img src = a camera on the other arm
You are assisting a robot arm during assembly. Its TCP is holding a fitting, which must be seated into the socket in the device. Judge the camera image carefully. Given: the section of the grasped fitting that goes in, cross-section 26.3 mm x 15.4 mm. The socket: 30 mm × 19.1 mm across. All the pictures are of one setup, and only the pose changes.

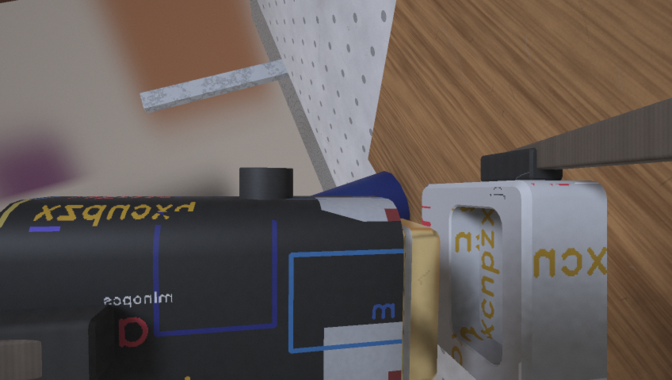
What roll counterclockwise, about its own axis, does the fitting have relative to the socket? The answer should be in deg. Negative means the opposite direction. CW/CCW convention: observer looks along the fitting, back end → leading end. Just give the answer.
-2.9
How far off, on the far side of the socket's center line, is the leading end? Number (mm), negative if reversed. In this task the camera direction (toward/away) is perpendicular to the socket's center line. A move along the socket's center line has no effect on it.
-7
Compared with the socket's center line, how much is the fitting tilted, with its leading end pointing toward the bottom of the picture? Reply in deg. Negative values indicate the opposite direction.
-0.2
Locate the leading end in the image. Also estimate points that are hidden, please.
(419, 293)
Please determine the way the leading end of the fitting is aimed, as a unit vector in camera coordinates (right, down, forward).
[0.98, 0.00, 0.20]

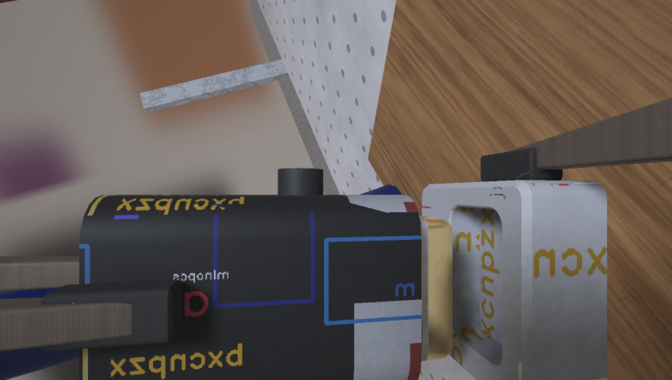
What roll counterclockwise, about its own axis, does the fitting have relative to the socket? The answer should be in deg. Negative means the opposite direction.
0.0
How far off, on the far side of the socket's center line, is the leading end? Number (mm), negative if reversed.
0
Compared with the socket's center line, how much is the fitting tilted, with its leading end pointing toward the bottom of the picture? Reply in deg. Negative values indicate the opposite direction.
0.0
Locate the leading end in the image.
(434, 280)
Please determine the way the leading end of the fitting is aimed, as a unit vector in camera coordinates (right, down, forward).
[0.98, 0.00, 0.19]

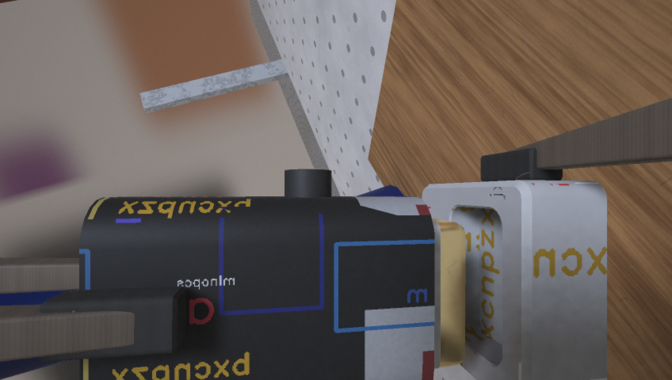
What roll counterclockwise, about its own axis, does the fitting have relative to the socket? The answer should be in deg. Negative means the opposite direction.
-0.3
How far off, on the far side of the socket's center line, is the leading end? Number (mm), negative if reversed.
-2
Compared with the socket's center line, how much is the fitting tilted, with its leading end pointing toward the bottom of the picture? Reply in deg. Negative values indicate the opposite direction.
0.0
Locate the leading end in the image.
(445, 284)
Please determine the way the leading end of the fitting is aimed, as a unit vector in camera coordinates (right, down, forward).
[0.98, 0.00, 0.19]

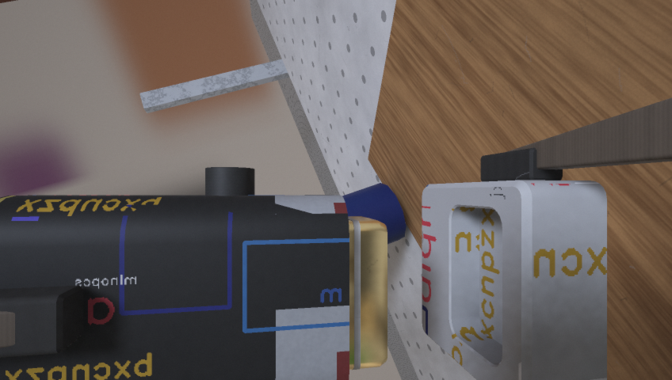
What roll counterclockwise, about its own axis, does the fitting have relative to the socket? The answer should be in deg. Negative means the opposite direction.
0.0
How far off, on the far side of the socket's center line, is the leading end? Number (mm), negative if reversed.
-1
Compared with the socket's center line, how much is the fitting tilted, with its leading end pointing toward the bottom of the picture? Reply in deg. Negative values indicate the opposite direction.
0.0
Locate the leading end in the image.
(375, 284)
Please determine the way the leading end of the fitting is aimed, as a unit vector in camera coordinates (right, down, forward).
[0.98, 0.00, 0.19]

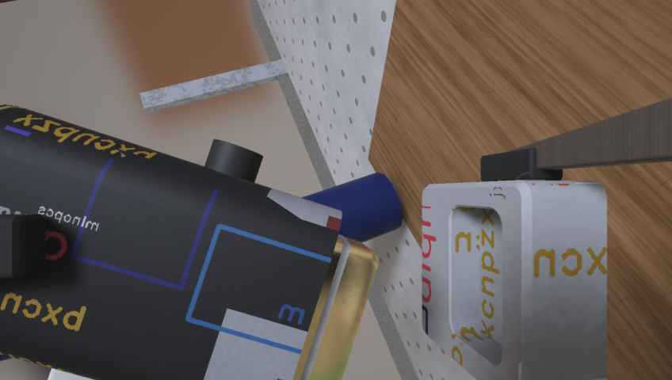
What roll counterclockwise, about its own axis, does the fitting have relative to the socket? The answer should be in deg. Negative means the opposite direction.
0.0
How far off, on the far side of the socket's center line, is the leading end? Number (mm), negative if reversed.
-6
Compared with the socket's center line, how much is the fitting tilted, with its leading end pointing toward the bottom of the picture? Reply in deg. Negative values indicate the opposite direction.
19.1
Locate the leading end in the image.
(350, 319)
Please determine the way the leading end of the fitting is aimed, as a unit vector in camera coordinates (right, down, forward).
[0.95, 0.31, 0.07]

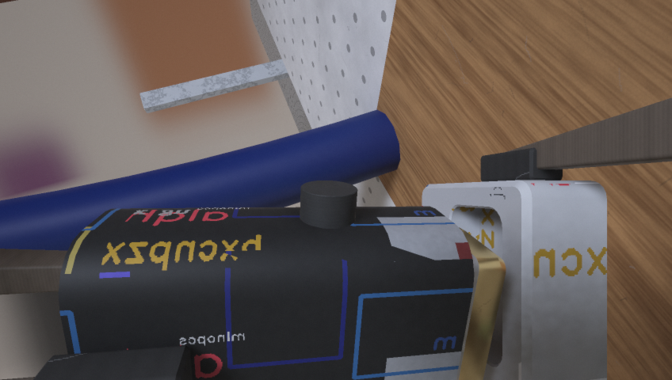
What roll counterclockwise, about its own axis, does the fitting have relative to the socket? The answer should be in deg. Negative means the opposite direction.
-17.0
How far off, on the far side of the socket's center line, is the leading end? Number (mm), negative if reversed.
-7
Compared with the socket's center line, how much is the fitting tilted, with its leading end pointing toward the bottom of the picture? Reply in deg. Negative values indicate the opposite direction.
0.0
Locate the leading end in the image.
(470, 305)
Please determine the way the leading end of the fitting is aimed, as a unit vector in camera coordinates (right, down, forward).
[0.98, 0.00, 0.19]

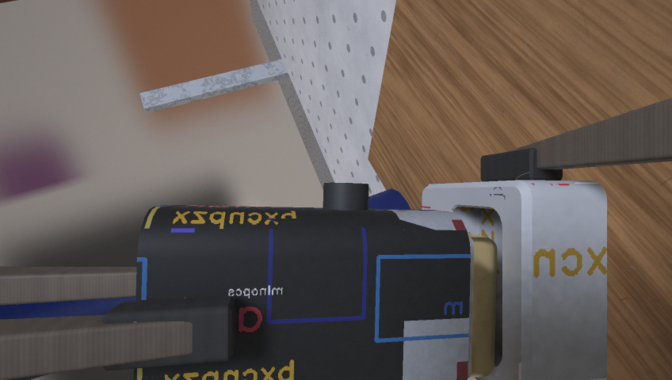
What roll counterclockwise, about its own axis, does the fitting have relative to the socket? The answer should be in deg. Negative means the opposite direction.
0.0
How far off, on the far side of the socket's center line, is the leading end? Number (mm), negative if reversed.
0
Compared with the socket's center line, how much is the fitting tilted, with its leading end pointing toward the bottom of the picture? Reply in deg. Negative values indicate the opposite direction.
1.2
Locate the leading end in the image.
(473, 296)
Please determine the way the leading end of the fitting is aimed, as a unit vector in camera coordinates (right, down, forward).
[0.98, 0.03, 0.20]

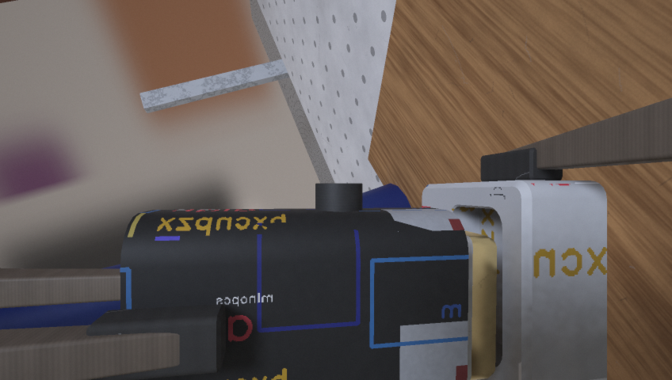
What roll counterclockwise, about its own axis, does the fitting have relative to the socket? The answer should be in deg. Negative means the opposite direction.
-1.3
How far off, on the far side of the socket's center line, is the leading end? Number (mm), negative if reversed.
-2
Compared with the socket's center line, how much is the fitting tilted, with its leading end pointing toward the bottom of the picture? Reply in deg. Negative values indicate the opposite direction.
0.0
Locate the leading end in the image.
(473, 296)
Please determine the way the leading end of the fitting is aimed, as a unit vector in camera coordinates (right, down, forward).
[0.98, 0.00, 0.19]
